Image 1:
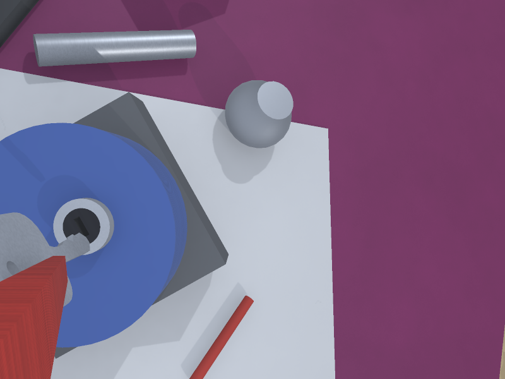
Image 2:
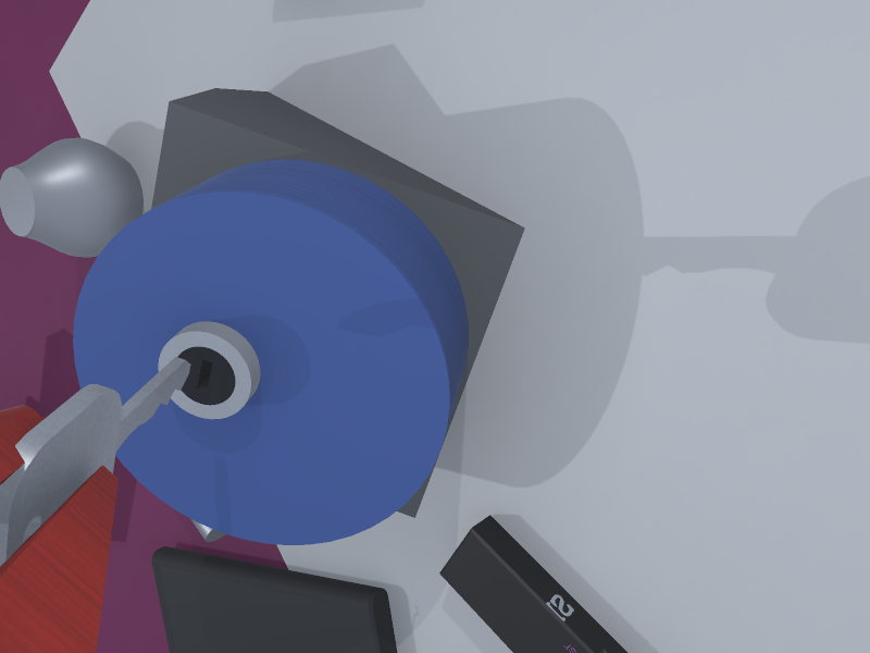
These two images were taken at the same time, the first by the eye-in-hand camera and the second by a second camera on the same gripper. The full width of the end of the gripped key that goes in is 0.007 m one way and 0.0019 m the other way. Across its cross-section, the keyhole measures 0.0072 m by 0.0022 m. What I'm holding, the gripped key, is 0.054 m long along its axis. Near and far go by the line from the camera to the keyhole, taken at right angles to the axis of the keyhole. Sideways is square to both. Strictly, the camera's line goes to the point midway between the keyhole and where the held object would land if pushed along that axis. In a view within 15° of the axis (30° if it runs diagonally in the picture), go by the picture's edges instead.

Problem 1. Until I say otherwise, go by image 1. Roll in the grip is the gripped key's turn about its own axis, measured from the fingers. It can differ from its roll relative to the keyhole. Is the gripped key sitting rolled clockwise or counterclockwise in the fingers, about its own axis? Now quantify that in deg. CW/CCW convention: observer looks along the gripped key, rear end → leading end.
Counterclockwise, 31°

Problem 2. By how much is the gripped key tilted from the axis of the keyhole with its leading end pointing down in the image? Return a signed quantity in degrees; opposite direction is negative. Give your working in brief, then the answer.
Leading end at (85, 241)
30 mm back along its center line: (44, 257)
If it were straight, that would be at (44, 257)
The difference has a component of 0.0 px up in the image
At about 3.78 px/mm, that's 0.0 / 3.78 = 0.0 mm
Its rear end leans asin(0.0 / 30) = 0° that way
Final answer: 0

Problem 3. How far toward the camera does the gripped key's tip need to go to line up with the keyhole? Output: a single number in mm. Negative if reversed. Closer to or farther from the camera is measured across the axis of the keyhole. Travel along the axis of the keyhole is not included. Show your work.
Image 1: leading end at (85, 241), keyhole at (81, 226)
Image 2: leading end at (185, 367), keyhole at (204, 376)
Let g be the gap along the axis, d the offset away from image 1's camera, and s the offset downward in image 1
s ≈ 5.0 mm
In image 1 it looks 0.2 mm out along the axis: 0.36 g + 0.93 d - 0.04 s = 0.2
In image 2 it looks 1.1 mm out along the axis: 0.59 g - 0.22 d - 0.77 s = 1.1
Solving: g = 7.5 mm, d = -2.5 mm
Final answer: -2.5
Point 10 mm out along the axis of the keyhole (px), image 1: (70, 230)
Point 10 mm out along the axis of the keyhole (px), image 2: (182, 399)
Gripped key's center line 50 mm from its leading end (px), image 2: (16, 531)
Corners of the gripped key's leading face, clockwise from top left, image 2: (181, 361), (190, 364), (189, 373), (179, 370)
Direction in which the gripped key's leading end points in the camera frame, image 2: [0.16, -0.39, 0.91]
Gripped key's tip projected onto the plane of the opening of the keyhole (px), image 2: (202, 350)
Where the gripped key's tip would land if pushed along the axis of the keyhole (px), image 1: (93, 238)
